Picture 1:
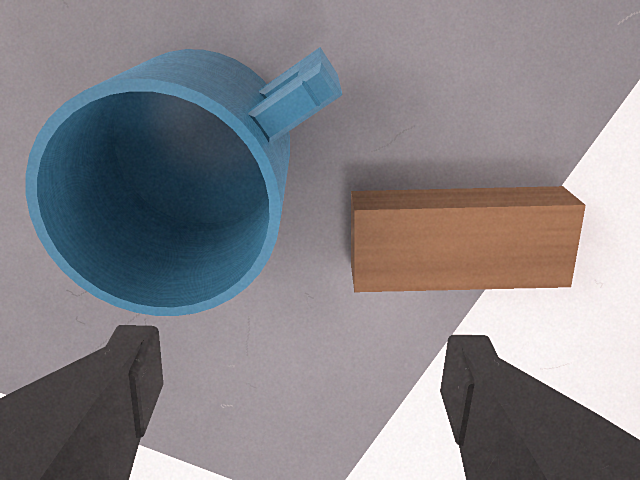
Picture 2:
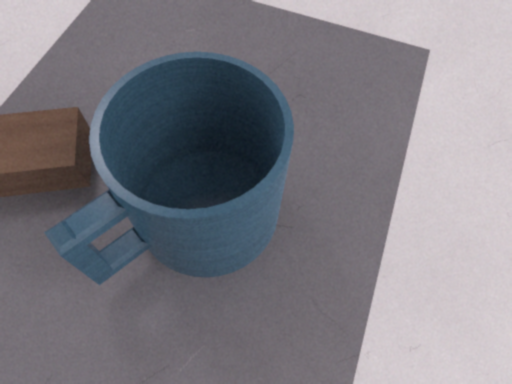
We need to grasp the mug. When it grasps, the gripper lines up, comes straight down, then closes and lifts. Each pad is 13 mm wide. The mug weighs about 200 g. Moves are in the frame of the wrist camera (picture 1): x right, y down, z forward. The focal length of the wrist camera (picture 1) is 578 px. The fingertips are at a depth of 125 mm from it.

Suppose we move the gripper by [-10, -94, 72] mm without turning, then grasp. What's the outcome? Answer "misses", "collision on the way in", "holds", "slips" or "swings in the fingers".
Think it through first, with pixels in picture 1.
Open fingertips: [191, 37] and [370, 44]
Their height above the table: 40 mm
Way in: a finger hits the mug at [138, 80].
Answer: collision on the way in

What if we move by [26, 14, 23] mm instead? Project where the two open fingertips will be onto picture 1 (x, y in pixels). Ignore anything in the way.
[286, 391] and [523, 397]

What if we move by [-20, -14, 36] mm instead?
[123, 278] and [343, 284]

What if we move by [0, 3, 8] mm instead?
[171, 360] and [436, 367]

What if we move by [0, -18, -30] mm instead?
[111, 285] and [482, 296]
